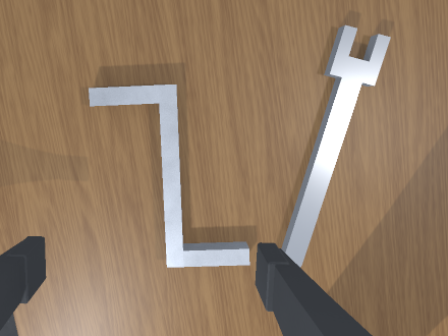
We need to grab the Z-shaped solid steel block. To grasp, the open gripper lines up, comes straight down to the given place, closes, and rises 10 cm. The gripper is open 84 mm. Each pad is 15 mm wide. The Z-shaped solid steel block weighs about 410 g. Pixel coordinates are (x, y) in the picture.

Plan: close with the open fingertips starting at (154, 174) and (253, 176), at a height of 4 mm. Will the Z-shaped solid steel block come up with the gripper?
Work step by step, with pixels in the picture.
Way in: clear.
The fingers overlap it by 10 mm from their tips.
Width at the pads: 14 mm
Once gripped, the pads press on it head-on.
Weight: about 410 g
Center of mass: (171, 177), 1 mm horizontally from the middle of where it's gripped
The pads can hold that.
Answer: Yes.
